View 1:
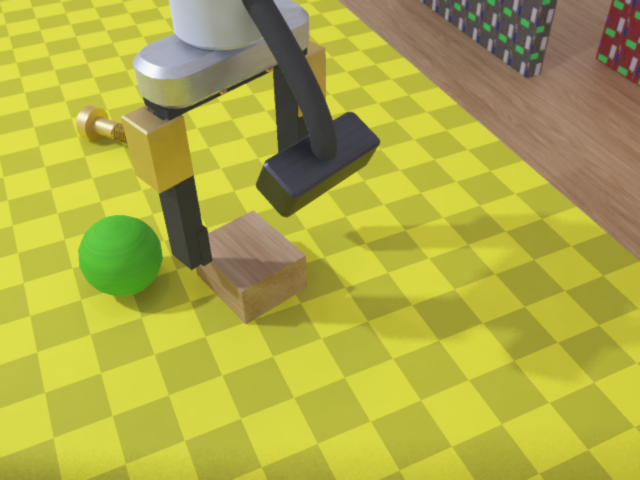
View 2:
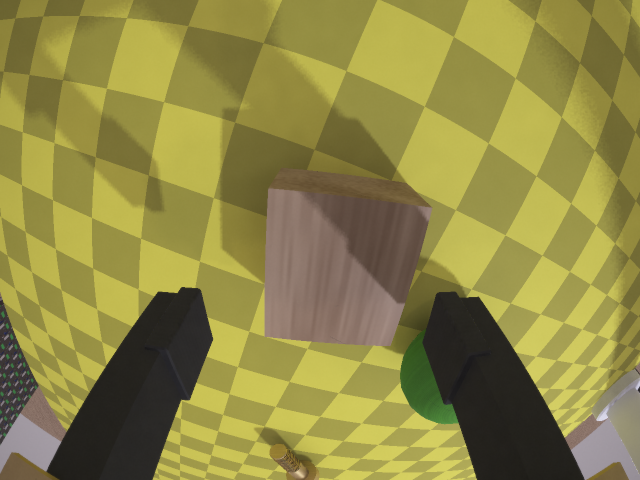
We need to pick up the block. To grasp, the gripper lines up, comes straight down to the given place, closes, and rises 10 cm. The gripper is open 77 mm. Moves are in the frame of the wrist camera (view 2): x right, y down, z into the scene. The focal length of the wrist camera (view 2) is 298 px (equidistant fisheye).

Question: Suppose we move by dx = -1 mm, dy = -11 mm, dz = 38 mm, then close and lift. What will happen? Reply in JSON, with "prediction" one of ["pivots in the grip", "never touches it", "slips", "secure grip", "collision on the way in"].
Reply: {"prediction": "secure grip"}

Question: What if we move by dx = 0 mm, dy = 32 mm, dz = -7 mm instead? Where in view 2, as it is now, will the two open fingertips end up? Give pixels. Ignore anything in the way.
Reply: (211, 405) and (426, 407)

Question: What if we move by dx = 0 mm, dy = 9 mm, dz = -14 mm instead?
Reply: (194, 354) and (441, 358)
